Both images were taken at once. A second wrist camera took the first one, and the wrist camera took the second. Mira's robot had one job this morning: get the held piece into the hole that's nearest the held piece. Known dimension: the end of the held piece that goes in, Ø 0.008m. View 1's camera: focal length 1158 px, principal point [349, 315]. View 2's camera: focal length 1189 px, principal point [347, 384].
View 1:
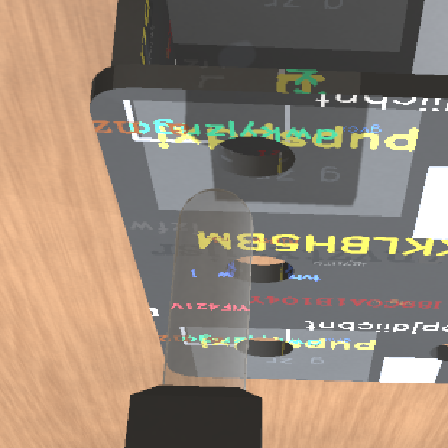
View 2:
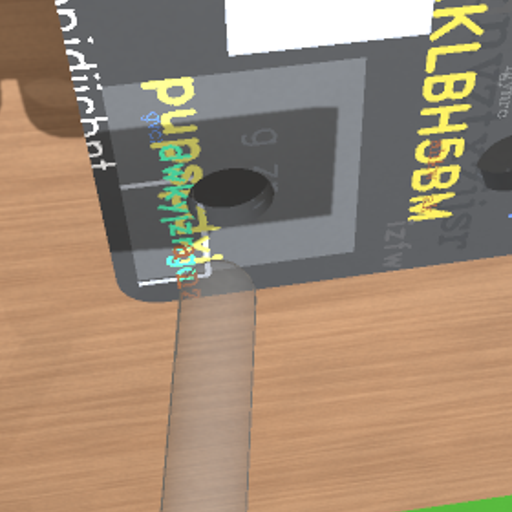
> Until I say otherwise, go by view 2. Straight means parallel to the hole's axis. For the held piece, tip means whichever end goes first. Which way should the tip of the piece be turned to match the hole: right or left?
Left
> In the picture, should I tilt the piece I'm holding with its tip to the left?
Yes
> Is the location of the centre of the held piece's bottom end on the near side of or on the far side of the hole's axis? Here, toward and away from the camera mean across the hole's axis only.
far side
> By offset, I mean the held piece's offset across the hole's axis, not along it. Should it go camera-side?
Yes.
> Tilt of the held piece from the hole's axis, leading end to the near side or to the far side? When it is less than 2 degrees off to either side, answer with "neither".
neither
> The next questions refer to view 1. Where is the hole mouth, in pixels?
[253, 157]
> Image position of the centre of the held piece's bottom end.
[217, 197]
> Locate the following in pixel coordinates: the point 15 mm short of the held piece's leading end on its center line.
[209, 315]
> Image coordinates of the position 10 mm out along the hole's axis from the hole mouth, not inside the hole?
[249, 238]
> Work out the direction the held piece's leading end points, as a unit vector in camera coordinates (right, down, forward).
[0.00, -0.85, 0.53]
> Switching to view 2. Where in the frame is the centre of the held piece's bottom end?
[219, 268]
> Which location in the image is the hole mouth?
[230, 198]
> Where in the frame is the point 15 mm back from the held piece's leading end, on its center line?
[212, 389]
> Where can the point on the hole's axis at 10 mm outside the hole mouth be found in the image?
[244, 273]
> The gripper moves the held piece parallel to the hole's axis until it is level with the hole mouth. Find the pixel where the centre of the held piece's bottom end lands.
[212, 222]
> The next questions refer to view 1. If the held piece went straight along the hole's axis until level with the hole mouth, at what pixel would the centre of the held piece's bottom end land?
[220, 146]
